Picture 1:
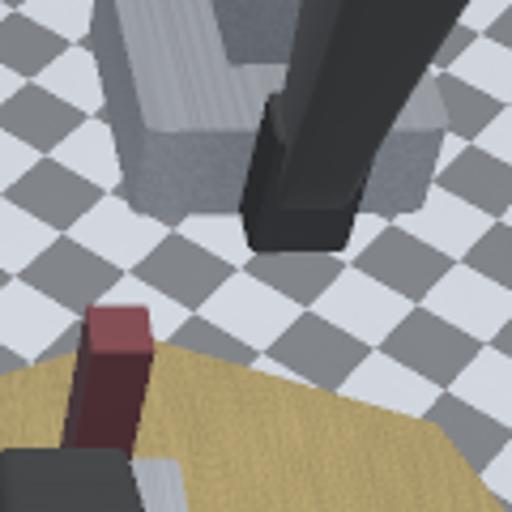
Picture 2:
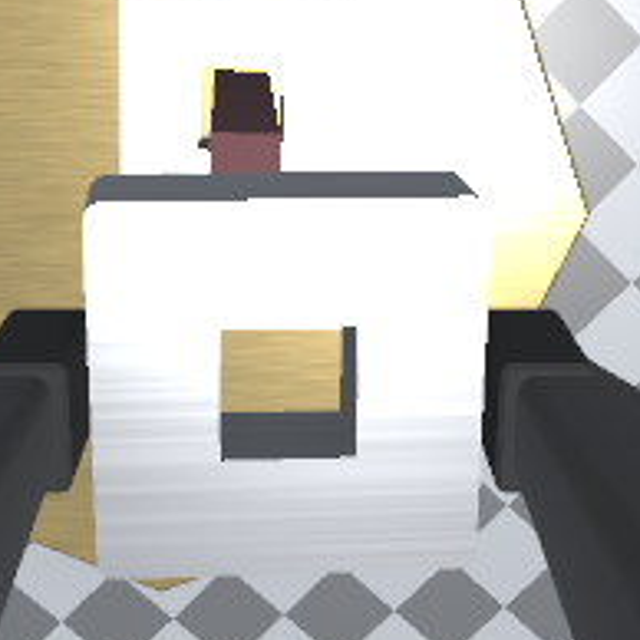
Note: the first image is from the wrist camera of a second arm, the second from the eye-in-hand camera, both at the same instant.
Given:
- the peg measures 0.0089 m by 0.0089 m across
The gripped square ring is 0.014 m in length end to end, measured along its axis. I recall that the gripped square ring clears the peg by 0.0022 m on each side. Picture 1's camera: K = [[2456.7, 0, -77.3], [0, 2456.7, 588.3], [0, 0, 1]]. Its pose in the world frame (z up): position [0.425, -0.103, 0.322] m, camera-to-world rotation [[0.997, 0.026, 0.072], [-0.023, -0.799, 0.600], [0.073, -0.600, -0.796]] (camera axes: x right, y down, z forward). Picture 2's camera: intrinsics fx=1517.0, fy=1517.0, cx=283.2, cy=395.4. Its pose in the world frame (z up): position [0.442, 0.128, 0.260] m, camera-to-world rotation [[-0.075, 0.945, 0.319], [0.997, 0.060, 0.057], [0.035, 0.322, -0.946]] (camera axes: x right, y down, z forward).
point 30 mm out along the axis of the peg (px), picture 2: [248, 219]
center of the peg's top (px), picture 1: [120, 327]
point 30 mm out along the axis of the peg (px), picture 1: [151, 170]
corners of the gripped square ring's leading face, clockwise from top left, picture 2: [87, 174], [464, 169], [450, 513], [102, 524]
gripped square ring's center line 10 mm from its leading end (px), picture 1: [265, 55]
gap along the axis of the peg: 36.5 mm
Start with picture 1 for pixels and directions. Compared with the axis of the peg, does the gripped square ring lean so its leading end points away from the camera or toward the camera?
toward
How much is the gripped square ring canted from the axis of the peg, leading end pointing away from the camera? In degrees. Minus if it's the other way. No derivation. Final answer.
-2
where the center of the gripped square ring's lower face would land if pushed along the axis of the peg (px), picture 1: [205, 310]
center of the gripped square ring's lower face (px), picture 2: [277, 351]
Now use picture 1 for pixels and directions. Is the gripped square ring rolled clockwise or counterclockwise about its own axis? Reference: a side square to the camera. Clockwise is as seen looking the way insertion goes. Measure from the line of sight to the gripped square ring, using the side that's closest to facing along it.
counterclockwise
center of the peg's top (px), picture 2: [245, 168]
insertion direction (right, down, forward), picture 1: [-0.07, 0.60, 0.80]
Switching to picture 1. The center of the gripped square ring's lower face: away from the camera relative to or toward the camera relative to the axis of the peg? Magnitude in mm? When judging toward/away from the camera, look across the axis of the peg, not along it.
away, 6.7 mm
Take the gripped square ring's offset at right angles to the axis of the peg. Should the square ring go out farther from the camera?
No
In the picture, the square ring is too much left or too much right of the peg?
Too much right
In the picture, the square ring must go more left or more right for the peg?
More left
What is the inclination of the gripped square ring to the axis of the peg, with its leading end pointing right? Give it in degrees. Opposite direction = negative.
0
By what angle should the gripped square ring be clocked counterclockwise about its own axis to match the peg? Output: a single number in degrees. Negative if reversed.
-2
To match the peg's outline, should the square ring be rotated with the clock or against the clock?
with
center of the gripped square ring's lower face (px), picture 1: [251, 116]
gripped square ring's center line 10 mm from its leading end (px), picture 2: [285, 382]
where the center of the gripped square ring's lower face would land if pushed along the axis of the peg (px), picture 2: [269, 267]
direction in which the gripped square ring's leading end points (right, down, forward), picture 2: [-0.08, -0.33, 0.94]
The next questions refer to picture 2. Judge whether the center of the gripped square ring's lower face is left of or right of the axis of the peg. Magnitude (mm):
right, 2.9 mm
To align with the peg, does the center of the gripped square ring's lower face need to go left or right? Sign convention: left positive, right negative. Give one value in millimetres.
2.9
